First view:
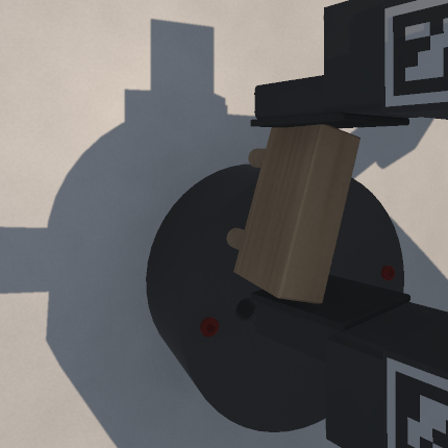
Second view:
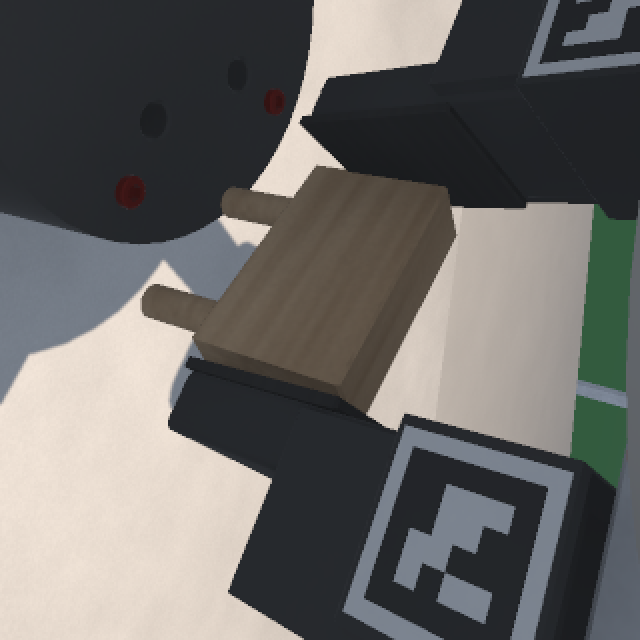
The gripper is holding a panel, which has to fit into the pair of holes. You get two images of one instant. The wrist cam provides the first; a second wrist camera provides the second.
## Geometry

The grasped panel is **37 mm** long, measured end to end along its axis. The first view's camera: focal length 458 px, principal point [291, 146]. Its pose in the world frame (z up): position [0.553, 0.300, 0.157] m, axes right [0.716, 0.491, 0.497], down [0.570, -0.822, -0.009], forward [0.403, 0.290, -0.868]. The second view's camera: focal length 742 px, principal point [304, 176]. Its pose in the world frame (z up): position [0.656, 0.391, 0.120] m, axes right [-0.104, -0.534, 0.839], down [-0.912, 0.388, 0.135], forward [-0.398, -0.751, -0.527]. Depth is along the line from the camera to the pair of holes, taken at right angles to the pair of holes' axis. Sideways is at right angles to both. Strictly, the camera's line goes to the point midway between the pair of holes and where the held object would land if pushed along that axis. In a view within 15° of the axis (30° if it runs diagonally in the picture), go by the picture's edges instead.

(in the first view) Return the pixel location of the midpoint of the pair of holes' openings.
[265, 273]
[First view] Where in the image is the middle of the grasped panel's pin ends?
[245, 197]
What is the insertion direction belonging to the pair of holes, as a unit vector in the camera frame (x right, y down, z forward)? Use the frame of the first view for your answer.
[-0.50, 0.01, 0.87]
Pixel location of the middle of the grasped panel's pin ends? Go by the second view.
[191, 248]
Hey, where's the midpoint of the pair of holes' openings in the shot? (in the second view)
[200, 96]
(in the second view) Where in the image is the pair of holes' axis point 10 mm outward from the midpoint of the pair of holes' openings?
[249, 101]
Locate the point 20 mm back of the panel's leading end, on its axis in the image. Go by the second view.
[297, 274]
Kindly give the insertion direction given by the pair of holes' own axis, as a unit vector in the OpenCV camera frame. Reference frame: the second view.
[-0.84, -0.13, 0.53]
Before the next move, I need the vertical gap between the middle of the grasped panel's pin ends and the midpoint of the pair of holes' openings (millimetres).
5.6 mm
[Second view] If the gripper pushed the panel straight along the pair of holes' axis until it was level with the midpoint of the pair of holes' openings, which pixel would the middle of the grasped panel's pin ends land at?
[165, 241]
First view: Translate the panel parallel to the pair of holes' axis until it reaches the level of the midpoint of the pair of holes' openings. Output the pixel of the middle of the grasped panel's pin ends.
[237, 195]
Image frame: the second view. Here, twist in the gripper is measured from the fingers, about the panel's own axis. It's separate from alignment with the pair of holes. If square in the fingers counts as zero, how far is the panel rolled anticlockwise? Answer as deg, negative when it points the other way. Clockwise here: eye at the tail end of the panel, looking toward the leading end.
-17
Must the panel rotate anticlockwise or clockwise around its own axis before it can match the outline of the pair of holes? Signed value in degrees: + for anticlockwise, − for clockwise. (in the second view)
-16
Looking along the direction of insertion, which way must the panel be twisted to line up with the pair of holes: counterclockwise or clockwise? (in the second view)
clockwise
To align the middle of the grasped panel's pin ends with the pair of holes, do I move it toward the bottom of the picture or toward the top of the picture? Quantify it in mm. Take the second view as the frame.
Up, 24.2 mm
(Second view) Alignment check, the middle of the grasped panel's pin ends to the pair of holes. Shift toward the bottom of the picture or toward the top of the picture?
Up
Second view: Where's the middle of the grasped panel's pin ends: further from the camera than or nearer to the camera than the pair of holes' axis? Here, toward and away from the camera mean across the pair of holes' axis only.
Nearer
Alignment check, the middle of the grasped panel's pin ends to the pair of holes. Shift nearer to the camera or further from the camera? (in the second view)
Further
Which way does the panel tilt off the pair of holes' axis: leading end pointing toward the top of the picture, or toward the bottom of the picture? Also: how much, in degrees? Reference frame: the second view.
0°
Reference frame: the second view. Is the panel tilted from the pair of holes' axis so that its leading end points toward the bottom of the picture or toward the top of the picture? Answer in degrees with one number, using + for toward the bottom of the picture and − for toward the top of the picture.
0
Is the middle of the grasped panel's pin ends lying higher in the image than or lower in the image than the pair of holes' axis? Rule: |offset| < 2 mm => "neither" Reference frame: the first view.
Higher
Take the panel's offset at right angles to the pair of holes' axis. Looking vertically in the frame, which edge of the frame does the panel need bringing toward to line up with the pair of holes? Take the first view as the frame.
The bottom edge
